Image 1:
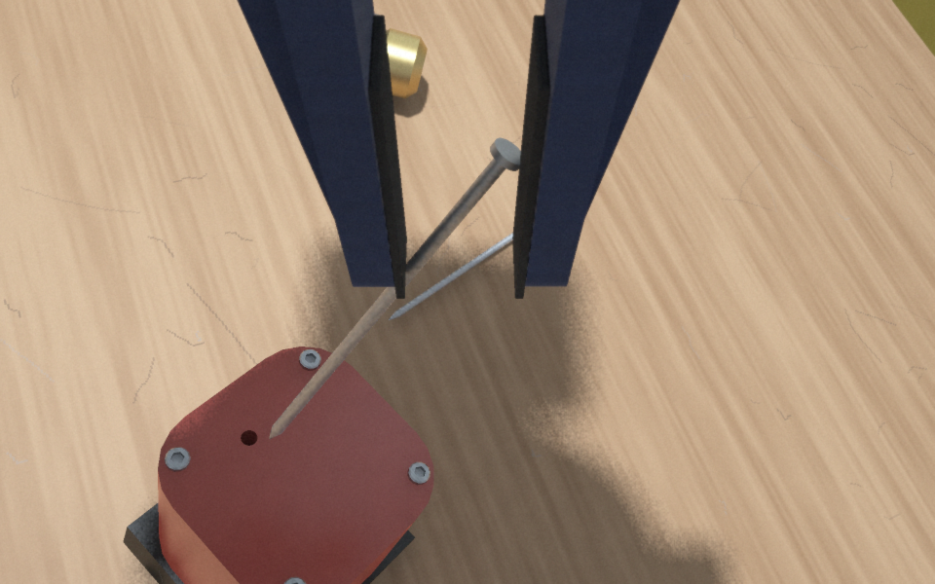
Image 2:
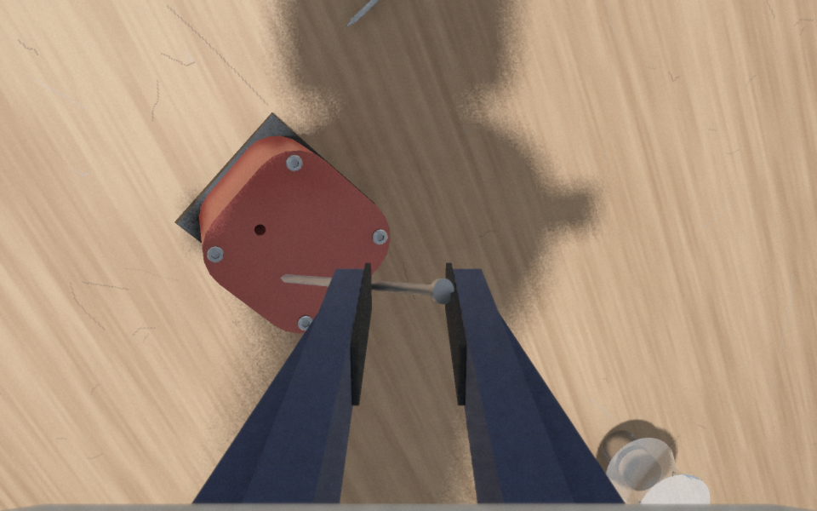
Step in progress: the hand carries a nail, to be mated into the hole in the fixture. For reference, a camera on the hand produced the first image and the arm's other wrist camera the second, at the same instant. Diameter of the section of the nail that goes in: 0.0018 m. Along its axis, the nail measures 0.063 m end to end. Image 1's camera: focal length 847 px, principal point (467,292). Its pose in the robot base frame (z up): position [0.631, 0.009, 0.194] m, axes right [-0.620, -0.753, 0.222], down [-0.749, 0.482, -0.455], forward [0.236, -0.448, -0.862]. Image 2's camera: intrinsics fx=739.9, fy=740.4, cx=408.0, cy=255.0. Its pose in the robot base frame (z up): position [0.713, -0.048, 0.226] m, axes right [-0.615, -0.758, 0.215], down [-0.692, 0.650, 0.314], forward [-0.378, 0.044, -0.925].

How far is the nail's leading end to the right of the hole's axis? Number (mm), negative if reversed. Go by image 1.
3.2

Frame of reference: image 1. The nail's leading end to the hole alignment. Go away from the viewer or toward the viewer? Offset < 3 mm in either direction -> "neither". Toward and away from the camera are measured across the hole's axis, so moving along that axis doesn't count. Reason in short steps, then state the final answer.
Image 1: tip at (269,438), hole at (249,437)
Image 2: tip at (280,278), hole at (260,229)
Let g be the gap along the axis, d the offset away from image 1's camera, and s the offset to the right in image 1
s ≈ 3.2 mm
In image 1 it looks 0.4 mm out along the axis: 0.37 g + 0.93 d - 0.03 s = 0.4
In image 2 it looks 11.8 mm out along the axis: 0.23 g - 0.87 d + 0.44 s = 11.8
Solving: g = 18.8 mm, d = -7.0 mm
Answer: Away

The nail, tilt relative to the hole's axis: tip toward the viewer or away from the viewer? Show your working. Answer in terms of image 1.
Tip at (269,438)
50 mm back along its center line: (447,226)
If it were straight, that would be at (317,261)
The difference has a component of 82.6 px away from the viewer
At about 7.25 px/mm, that's 82.6 / 7.25 = 11.4 mm
Its rear end leans asin(11.4 / 50) = 13° that way, so its tip points toward the viewer
Answer: Toward
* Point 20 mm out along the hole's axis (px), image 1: (259,390)
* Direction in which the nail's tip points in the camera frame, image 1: [-0.55, 0.60, 0.58]
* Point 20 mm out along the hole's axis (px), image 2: (268,248)
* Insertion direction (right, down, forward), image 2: [-0.28, -0.24, 0.93]
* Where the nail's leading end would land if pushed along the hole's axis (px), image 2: (271,257)
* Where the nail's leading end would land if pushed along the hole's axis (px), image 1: (258,479)

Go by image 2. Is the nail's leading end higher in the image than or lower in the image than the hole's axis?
Lower

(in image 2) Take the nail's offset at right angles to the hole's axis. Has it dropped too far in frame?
Yes
